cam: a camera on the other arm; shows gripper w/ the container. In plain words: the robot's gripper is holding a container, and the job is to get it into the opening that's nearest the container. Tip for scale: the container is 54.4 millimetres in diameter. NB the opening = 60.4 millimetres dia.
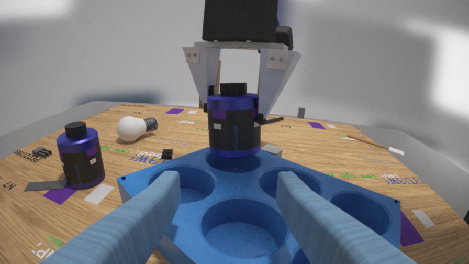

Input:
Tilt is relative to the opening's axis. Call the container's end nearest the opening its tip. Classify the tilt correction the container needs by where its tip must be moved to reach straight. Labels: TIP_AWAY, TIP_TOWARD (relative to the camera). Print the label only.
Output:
TIP_AWAY
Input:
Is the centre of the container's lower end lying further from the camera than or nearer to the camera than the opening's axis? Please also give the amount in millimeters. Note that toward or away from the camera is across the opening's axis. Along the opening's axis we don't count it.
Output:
Hard to tell from this view: probably between 8 mm nearer and 4 mm further. A closer look or another angle would help.
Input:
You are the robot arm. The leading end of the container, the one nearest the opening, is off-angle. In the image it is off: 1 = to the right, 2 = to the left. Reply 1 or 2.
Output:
1
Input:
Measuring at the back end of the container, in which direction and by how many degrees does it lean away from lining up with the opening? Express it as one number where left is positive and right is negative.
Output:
+6°
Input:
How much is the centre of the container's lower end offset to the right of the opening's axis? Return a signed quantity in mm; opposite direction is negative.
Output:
1
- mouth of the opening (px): [233, 158]
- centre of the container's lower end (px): [235, 150]
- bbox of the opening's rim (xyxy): [206, 147, 260, 171]
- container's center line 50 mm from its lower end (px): [233, 103]
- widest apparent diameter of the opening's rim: 54 px
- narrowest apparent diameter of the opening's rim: 24 px
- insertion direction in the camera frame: [-0.07, 0.94, 0.33]
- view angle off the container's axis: 70°
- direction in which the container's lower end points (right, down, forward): [0.03, 0.97, 0.26]
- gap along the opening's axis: 11 mm
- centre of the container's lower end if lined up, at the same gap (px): [234, 149]
